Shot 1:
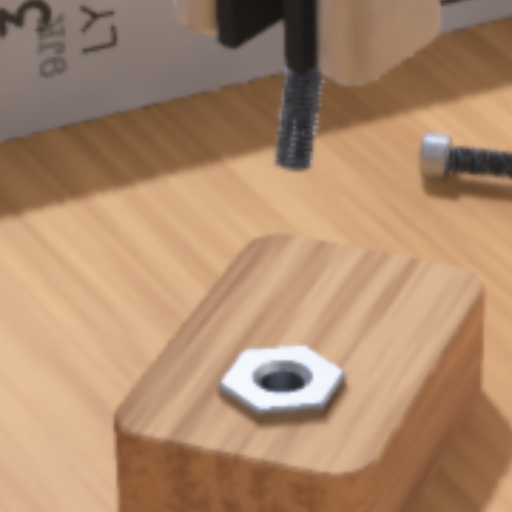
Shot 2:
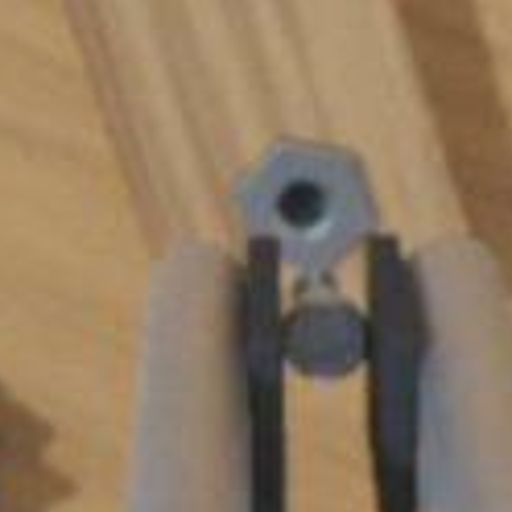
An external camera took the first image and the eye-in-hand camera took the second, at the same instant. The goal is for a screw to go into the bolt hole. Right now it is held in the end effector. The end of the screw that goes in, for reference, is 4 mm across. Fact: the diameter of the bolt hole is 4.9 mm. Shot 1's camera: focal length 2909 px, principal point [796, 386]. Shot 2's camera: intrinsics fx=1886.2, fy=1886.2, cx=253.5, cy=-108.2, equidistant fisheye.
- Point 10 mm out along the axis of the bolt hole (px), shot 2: [306, 246]
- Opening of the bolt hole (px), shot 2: [302, 208]
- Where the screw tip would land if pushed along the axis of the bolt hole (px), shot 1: [294, 369]
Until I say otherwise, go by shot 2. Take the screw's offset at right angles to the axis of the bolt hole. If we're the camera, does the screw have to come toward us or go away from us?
away from us
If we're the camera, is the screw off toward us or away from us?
toward us
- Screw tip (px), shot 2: [314, 291]
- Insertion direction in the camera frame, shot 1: [-0.09, 0.83, 0.54]
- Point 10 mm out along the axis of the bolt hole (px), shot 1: [281, 297]
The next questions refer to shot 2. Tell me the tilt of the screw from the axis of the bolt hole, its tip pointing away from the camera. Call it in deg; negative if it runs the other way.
11.9
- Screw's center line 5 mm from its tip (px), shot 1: [298, 119]
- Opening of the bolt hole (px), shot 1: [282, 376]
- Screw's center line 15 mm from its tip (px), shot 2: [322, 327]
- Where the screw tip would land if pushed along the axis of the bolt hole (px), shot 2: [304, 189]
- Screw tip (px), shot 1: [292, 165]
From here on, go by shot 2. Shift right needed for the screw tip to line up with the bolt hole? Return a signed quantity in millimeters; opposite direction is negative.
-0.3
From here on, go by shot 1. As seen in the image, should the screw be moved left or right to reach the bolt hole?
Left
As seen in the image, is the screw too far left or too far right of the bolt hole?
Too far right
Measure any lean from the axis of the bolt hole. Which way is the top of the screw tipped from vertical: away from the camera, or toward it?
away
